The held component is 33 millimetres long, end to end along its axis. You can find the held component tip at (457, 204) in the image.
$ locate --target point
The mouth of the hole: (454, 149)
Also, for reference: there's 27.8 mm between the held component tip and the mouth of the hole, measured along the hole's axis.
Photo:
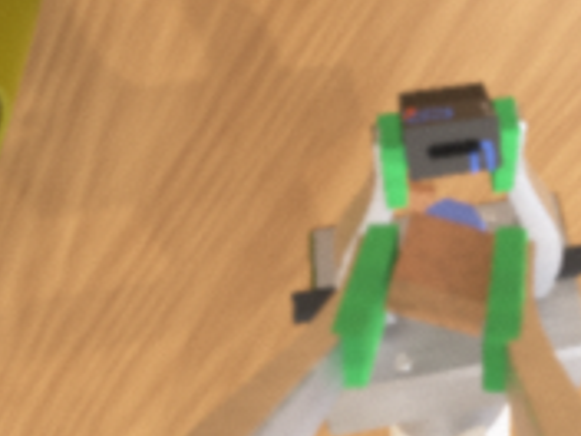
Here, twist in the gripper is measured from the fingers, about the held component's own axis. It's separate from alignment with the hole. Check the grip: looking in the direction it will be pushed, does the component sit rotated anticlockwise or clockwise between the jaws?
It sits rotated clockwise between the jaws.
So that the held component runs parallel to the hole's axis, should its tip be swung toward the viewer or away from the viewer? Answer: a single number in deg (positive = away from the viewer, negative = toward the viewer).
0
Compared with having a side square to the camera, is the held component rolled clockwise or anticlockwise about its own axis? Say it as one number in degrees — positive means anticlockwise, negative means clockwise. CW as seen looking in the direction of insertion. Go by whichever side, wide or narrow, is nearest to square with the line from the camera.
-5
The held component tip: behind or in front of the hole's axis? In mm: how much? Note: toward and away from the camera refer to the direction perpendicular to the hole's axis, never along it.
in front, 0.9 mm
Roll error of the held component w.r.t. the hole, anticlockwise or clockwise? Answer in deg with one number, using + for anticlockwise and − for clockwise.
-20
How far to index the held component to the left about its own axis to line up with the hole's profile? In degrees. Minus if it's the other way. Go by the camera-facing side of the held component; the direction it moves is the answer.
20
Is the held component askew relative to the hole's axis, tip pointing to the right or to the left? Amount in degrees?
right, 14°
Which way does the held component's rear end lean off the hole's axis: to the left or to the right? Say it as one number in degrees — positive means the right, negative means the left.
-14
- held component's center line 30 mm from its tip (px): (438, 297)
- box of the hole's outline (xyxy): [426, 138, 481, 159]
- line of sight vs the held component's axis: 32°
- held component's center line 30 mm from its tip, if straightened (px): (479, 285)
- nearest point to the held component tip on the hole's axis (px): (471, 204)
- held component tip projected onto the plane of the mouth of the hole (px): (442, 149)
